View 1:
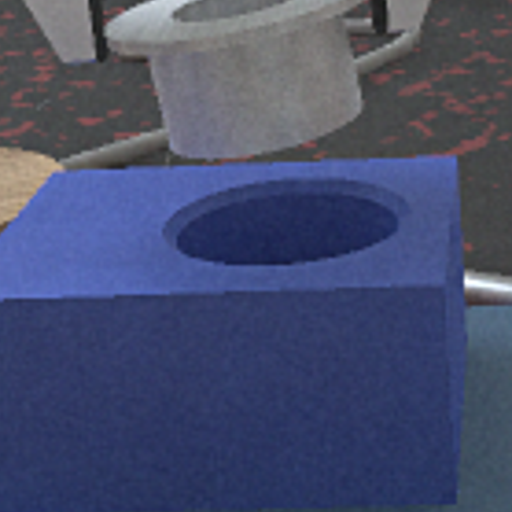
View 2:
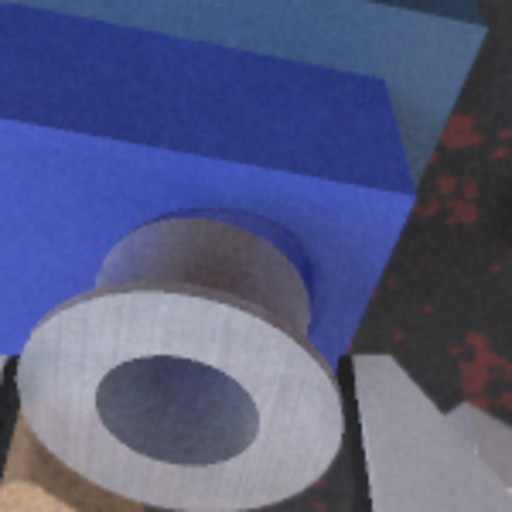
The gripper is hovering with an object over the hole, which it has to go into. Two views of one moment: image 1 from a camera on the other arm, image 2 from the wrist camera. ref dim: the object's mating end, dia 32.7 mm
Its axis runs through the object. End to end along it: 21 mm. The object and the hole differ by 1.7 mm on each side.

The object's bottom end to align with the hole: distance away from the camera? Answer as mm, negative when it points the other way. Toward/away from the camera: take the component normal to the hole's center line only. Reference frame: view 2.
11.9
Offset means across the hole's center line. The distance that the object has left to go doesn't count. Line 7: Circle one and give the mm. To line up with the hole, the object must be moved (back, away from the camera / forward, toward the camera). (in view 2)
Back, away from the camera, 11.9 mm
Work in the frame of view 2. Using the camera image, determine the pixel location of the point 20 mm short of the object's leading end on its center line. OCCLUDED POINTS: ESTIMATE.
(178, 406)
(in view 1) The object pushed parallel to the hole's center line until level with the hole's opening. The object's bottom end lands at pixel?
(273, 195)
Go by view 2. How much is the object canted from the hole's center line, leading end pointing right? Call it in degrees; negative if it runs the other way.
7
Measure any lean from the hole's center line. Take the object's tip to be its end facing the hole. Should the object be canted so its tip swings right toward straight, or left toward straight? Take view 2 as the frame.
Left
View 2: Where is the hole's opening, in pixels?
(213, 296)
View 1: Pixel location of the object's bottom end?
(266, 123)
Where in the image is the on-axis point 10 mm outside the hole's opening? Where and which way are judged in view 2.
(211, 340)
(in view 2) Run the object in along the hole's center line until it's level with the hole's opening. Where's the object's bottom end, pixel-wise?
(205, 244)
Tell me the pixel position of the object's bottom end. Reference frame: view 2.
(202, 301)
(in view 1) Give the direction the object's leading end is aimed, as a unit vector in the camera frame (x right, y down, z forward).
[0.18, 0.93, 0.32]
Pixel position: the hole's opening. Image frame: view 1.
(286, 218)
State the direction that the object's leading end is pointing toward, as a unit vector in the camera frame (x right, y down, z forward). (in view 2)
[0.13, -0.55, 0.82]
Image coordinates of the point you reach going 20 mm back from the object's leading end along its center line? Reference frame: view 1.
(239, 8)
